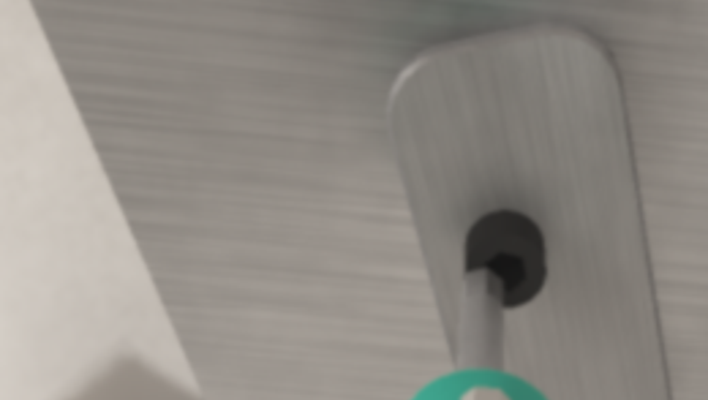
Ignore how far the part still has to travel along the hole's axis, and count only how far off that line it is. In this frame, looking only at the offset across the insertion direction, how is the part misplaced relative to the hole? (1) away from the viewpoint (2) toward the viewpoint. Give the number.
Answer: 1
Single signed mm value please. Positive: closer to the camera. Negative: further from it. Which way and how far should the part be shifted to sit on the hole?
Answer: 2.4
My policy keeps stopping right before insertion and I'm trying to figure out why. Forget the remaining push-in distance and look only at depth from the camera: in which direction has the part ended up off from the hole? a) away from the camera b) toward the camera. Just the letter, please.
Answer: a
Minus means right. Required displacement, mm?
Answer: -4.2 mm
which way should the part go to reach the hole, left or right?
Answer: right
